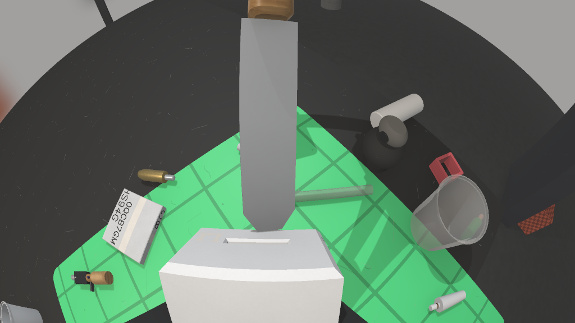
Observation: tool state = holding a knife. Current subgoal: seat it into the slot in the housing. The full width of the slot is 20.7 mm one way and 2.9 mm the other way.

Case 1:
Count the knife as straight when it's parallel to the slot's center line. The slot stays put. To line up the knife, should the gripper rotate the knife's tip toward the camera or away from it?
Rotate the tip 12° toward the camera.

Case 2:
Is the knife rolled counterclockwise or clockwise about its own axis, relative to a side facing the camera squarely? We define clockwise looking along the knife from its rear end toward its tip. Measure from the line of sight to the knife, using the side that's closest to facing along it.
Counterclockwise

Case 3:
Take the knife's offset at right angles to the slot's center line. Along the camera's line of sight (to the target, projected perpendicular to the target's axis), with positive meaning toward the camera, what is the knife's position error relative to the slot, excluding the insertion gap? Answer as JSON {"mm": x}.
{"mm": -10.0}

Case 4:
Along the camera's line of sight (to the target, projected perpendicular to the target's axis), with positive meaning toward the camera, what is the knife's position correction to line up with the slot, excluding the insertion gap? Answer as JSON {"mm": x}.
{"mm": 10.0}

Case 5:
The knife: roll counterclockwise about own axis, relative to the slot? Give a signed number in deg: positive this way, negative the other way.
14

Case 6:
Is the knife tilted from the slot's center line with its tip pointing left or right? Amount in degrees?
Right, 1°

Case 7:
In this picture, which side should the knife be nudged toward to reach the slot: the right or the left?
It should be nudged toward the left.
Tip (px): (269,230)
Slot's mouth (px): (256,241)
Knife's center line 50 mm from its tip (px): (268,91)
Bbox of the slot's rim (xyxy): [226, 239, 287, 243]
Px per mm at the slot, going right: 3.0
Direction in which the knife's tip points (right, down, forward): [-0.01, 0.97, 0.24]
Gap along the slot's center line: 0.4 mm
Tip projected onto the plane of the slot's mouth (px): (269,231)
